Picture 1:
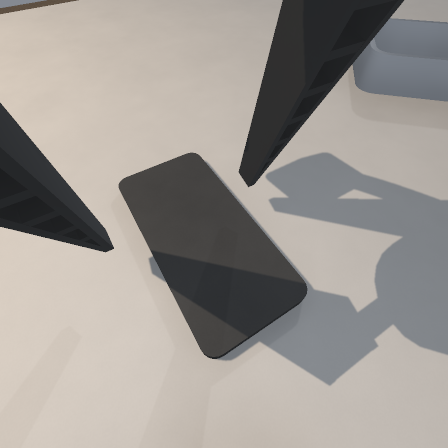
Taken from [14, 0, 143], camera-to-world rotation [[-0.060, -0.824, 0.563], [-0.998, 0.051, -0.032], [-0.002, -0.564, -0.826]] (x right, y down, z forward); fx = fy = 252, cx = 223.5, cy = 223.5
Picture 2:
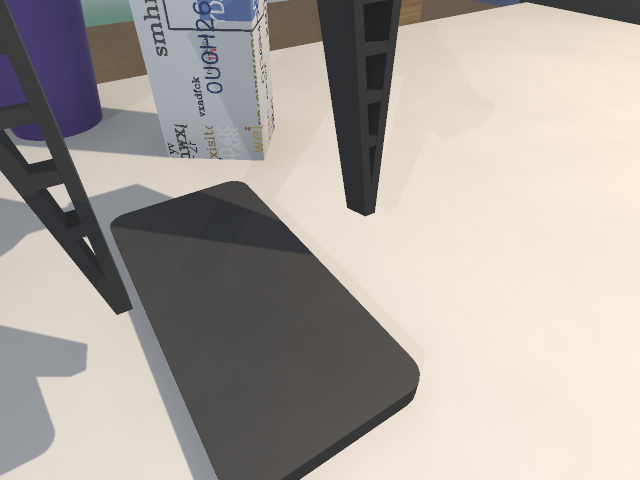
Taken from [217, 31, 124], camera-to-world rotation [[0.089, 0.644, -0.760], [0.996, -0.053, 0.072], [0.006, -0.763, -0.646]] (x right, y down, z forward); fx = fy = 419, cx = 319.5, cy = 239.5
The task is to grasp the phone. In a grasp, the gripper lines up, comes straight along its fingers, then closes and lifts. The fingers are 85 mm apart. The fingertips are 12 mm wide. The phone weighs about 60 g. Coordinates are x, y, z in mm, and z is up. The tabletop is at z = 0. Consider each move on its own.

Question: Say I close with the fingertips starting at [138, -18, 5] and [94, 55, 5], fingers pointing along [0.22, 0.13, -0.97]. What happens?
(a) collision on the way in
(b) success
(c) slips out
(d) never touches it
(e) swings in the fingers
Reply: b

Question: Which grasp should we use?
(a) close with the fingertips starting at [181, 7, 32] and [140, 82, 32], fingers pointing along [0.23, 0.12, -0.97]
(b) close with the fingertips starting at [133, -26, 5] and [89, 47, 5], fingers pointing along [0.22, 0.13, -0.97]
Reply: (b)

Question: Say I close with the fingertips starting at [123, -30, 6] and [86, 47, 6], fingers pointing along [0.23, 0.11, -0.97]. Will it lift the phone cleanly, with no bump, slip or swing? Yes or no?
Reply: Yes

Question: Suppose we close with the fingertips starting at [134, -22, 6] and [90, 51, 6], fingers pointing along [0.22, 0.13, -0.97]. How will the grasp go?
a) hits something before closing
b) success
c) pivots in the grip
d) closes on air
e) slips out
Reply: b
